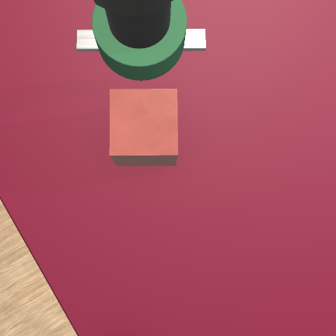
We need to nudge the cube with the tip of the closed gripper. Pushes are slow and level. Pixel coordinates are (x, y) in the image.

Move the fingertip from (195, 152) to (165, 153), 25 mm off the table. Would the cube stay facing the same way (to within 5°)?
No
